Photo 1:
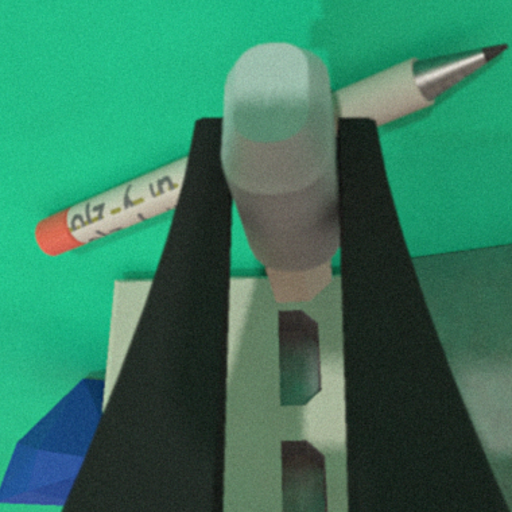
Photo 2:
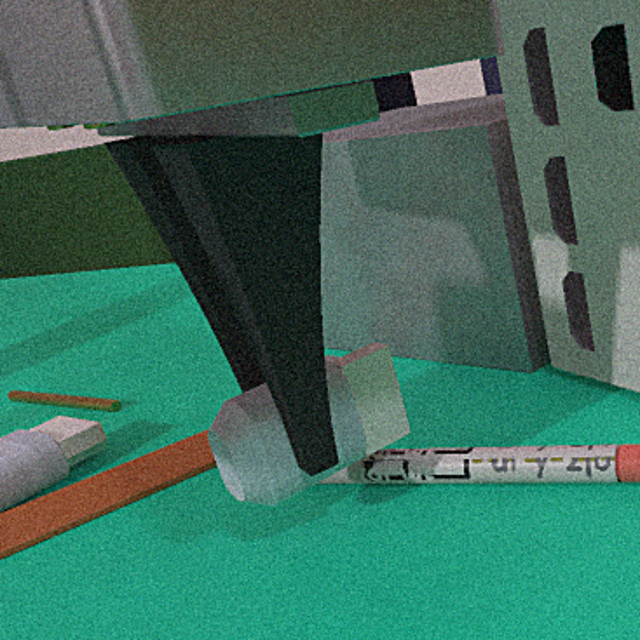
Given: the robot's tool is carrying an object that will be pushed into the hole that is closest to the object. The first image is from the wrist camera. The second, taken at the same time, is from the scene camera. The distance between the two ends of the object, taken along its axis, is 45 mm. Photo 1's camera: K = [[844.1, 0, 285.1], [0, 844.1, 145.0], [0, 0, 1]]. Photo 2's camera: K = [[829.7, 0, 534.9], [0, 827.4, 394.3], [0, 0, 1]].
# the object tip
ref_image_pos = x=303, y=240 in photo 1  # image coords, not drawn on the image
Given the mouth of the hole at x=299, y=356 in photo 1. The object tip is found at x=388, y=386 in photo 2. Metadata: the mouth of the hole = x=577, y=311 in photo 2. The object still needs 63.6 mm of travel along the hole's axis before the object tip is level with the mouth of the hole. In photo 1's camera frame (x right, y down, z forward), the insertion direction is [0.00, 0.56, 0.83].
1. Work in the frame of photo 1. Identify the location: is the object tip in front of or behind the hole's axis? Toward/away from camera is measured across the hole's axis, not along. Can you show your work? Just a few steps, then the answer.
Photo 1: tip at x=303, y=240, hole at x=299, y=356
Photo 2: tip at x=388, y=386, hole at x=577, y=311
Let g be the gap along the axis, d the offset away from photo 1's camera, and s the offset to the right in photo 1
s ≈ 0.1 mm
In photo 1 it looks 20.5 mm out along the axis: 0.34 g + 0.94 d = 20.5
In photo 2 it looks 50.9 mm out along the axis: 0.81 g + 0.26 d + 0.53 s = 50.9
Solving: g = 63.1 mm, d = -1.0 mm
So: in front
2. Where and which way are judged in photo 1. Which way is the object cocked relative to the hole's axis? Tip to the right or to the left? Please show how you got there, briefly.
Tip at x=303, y=240
30 mm back along its center line: x=283, y=149
If it were straight, that would be at x=306, y=149
The difference has a component of 22.9 px to the left
At about 6.52 px/mm, that's 22.9 / 6.52 = 3.5 mm
Its tail end leans asin(3.5 / 30) = 7° that way, so its tip points to the right
So: right
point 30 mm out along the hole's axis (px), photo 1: x=301, y=307
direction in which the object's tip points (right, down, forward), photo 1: [0.12, 0.56, 0.82]
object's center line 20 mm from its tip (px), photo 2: x=321, y=419
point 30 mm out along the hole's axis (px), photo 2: x=495, y=345
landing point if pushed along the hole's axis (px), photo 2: x=576, y=306
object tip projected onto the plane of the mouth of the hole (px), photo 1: x=299, y=361
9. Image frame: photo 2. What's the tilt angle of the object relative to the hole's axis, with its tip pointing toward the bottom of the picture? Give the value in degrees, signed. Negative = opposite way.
-3
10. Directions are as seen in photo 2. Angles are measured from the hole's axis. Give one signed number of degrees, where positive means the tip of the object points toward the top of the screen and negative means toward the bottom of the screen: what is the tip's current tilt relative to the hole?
3
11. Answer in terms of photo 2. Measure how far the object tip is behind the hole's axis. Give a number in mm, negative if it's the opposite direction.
-0.5
